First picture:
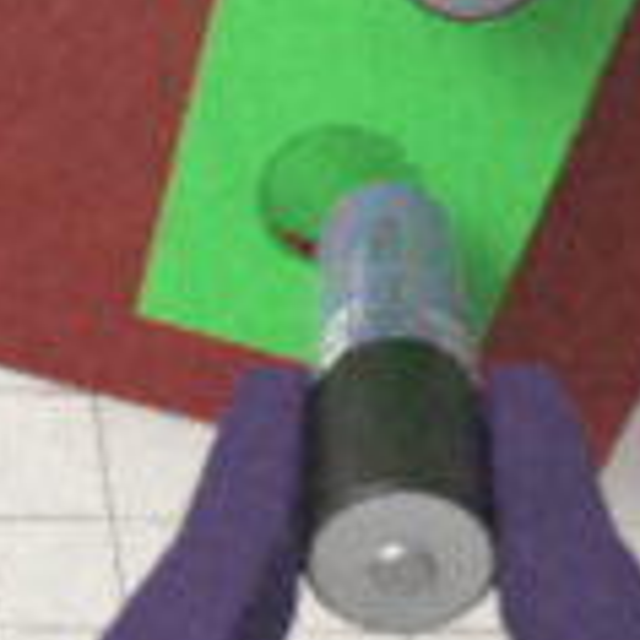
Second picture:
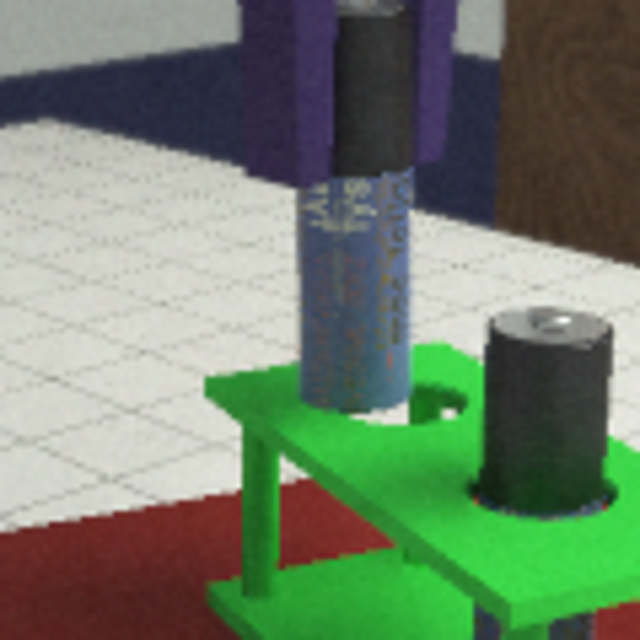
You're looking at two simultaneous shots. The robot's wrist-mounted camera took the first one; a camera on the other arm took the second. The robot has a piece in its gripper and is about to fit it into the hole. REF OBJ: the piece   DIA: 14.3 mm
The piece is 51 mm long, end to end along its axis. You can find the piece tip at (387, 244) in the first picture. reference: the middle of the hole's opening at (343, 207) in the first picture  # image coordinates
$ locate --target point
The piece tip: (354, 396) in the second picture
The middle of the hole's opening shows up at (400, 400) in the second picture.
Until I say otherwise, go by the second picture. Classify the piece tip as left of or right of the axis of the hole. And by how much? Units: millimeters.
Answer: 6 mm left

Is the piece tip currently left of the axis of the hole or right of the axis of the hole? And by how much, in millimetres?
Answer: 6 mm left

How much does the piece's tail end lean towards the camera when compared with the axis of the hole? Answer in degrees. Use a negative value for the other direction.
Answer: 0

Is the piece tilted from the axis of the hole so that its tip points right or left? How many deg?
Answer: 1 degree right
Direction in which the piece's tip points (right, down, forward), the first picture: [-0.03, -0.59, 0.81]
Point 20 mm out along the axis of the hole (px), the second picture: (404, 249)
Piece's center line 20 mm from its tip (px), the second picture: (354, 244)
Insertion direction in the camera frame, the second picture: [-0.02, 0.96, 0.29]
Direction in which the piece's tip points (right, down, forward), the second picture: [0.01, 0.96, 0.29]
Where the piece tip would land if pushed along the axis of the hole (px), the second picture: (354, 401)
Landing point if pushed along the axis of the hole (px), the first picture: (387, 241)
